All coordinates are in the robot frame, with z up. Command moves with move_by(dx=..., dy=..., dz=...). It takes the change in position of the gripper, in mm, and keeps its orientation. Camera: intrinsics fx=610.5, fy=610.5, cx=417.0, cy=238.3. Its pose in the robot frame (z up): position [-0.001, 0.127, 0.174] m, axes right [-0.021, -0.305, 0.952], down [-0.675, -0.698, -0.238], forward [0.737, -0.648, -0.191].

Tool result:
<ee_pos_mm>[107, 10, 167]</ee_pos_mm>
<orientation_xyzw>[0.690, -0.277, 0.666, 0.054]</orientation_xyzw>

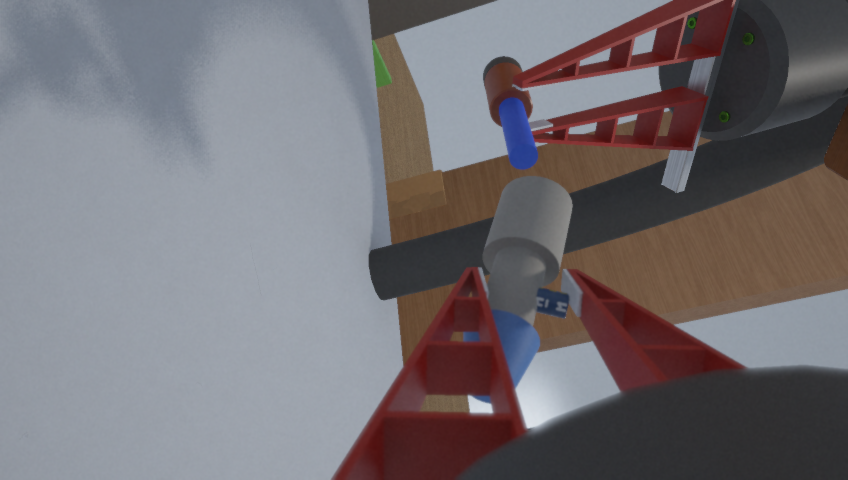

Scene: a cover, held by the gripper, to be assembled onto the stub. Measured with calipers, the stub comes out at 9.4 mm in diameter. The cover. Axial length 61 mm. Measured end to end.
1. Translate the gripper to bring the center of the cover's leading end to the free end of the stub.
move_by(dx=29, dy=-5, dz=0)

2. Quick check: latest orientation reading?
[0.690, -0.277, 0.666, 0.054]
